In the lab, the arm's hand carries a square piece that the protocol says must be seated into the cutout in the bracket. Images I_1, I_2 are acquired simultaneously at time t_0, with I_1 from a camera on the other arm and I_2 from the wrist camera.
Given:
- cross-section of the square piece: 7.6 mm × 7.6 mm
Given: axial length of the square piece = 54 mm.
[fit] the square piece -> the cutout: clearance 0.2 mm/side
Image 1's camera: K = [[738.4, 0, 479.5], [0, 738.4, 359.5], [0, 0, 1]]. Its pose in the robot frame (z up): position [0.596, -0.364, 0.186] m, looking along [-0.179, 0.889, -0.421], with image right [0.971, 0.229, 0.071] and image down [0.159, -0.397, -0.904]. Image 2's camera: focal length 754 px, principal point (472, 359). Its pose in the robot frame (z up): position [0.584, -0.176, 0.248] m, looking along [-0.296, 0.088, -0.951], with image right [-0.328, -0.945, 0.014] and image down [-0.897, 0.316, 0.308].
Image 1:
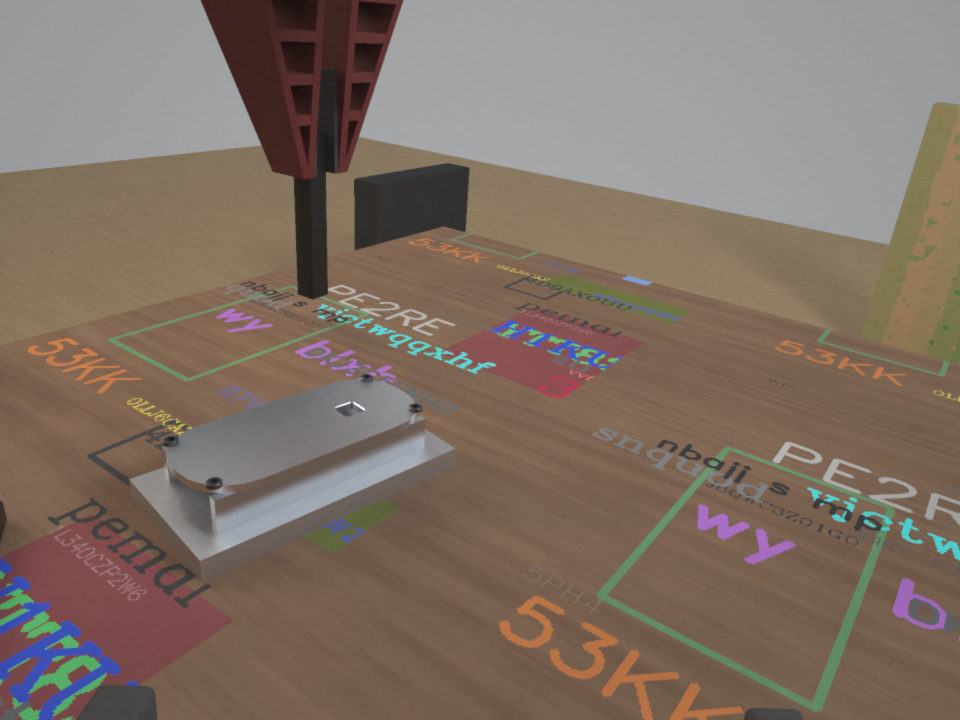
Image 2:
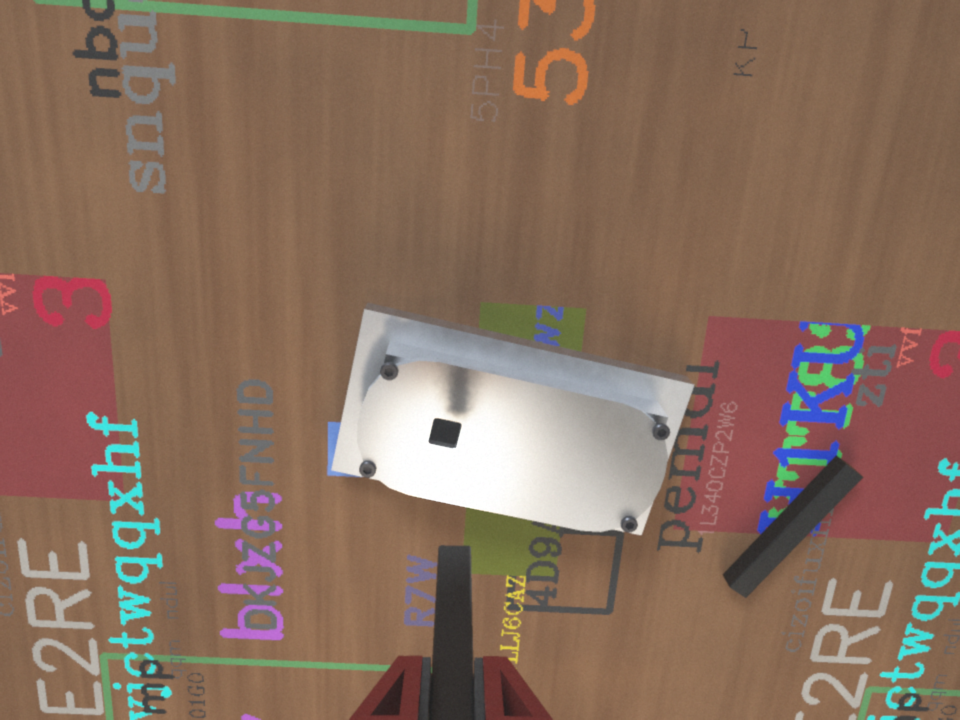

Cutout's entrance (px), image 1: (349, 409)
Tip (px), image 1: (312, 294)
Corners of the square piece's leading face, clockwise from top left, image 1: (296, 294), (312, 288), (328, 294), (312, 299)
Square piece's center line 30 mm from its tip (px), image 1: (310, 207)
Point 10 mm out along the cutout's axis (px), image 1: (349, 384)
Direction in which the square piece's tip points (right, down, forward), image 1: [-0.07, 0.90, 0.42]
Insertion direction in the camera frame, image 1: [-0.07, 0.90, 0.42]
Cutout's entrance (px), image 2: (445, 433)
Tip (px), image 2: (454, 559)
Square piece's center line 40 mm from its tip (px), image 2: (452, 683)
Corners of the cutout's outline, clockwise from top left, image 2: (434, 417), (462, 423), (455, 449), (427, 443)
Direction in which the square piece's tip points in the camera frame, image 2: [-0.01, -0.31, 0.95]
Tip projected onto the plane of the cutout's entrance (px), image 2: (455, 478)
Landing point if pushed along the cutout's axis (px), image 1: (315, 400)
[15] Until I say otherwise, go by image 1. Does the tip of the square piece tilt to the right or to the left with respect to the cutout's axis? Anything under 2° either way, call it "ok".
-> ok
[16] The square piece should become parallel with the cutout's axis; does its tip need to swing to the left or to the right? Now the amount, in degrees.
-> 0.0°
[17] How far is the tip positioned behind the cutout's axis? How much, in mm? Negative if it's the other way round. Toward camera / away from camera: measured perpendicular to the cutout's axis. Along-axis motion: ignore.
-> 7
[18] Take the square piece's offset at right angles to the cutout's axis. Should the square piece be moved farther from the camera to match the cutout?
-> No
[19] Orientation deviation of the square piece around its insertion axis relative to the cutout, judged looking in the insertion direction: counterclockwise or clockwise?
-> counterclockwise
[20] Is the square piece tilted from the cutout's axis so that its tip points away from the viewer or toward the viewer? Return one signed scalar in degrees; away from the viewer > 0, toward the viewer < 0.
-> 0.0
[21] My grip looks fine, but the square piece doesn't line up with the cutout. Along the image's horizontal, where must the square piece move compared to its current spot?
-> To the right of it.
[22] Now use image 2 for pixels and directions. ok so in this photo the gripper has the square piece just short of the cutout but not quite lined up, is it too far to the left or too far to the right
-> too far to the right
